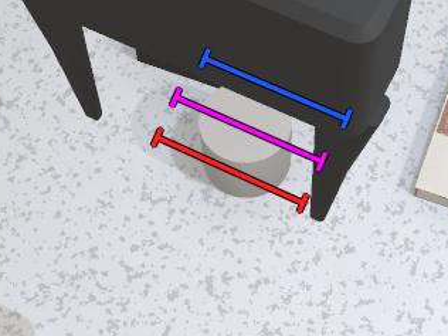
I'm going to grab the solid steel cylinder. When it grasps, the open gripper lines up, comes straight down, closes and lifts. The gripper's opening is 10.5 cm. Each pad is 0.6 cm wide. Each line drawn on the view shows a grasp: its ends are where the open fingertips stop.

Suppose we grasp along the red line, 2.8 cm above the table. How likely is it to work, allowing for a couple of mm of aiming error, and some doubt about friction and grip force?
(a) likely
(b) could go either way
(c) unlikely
c
